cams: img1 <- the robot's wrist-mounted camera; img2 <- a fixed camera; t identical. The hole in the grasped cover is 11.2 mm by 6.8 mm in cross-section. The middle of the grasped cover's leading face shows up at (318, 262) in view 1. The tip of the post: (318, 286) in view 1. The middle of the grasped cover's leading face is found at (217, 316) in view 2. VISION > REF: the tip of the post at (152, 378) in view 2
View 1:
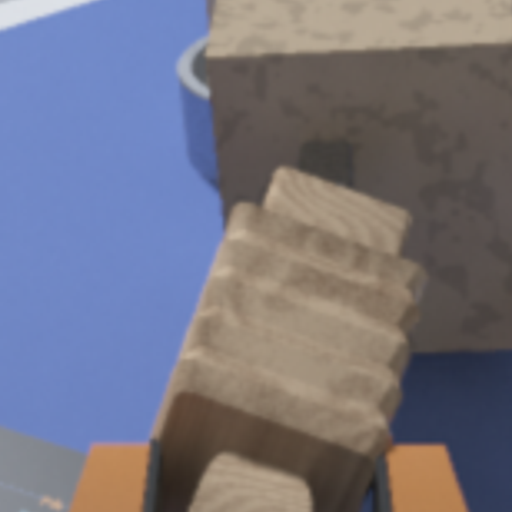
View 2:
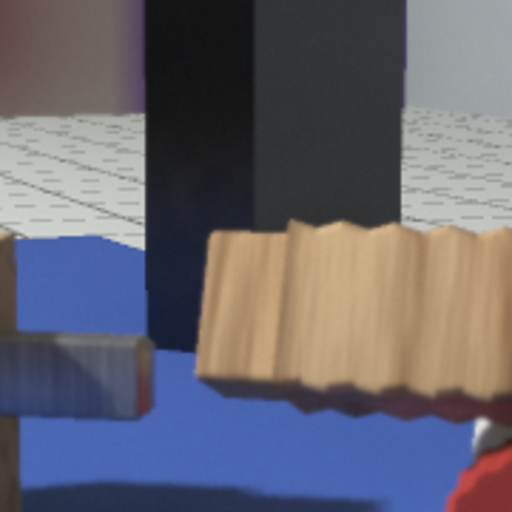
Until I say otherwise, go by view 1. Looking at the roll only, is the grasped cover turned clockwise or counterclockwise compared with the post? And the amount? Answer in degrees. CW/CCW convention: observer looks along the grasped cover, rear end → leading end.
Clockwise, 21.7°

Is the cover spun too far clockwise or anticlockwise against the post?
clockwise

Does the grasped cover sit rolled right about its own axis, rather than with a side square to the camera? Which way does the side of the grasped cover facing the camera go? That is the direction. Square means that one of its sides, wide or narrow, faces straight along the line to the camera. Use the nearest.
Yes

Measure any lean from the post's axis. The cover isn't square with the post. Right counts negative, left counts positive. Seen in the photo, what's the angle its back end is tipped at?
6.4°

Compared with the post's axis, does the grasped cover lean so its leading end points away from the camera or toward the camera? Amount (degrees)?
Toward, 0.8°

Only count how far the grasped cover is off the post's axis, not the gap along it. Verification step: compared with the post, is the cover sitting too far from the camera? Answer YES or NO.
NO

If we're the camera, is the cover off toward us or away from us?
toward us
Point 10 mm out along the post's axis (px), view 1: (314, 339)
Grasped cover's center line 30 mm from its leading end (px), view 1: (264, 440)
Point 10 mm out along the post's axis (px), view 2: (230, 380)
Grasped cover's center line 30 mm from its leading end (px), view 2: (456, 327)
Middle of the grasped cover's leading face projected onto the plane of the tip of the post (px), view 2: (153, 314)
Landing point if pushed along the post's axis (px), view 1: (321, 220)

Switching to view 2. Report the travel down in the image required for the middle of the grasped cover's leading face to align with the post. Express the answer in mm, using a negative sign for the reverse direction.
+8

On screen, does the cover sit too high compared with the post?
Yes
